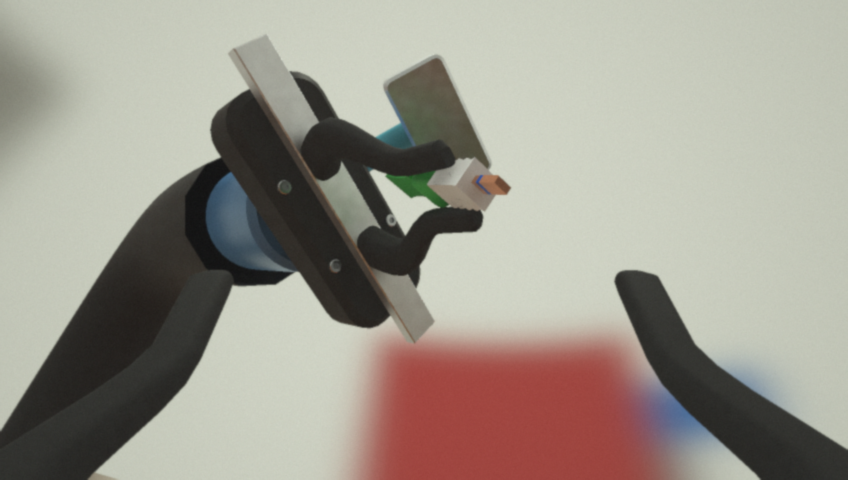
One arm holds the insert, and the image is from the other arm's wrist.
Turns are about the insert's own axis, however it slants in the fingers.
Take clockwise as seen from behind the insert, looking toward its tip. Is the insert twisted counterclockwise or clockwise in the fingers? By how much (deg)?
clockwise, 21°
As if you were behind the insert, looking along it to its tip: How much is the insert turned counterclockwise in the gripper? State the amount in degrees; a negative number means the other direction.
-21
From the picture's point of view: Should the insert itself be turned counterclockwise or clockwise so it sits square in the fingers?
clockwise
